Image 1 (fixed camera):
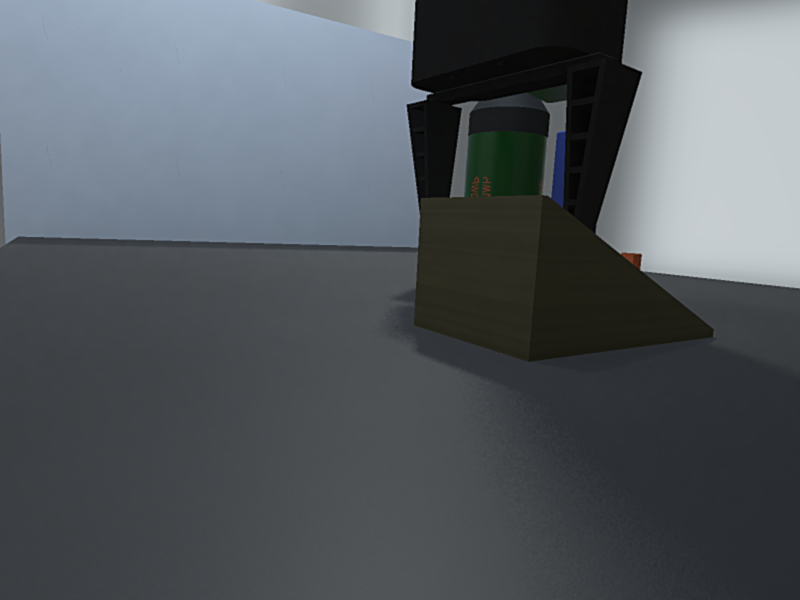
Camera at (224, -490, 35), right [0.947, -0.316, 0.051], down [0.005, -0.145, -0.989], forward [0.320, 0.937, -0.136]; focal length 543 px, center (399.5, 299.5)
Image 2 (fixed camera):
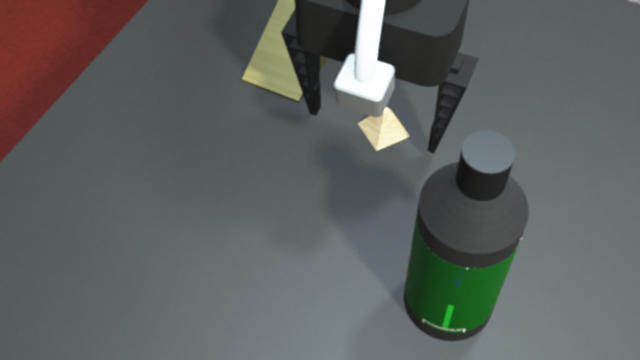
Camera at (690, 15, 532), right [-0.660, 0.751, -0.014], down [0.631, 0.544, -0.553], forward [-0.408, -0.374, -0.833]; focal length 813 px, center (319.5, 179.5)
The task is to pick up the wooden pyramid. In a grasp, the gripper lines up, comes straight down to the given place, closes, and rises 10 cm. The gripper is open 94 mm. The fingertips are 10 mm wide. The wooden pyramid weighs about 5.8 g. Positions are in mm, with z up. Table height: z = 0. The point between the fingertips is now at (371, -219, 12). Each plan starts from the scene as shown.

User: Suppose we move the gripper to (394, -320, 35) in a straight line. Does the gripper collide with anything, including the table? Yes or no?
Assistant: Yes

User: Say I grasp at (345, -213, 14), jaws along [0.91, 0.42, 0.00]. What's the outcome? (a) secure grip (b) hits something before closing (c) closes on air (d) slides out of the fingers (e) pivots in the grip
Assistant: d
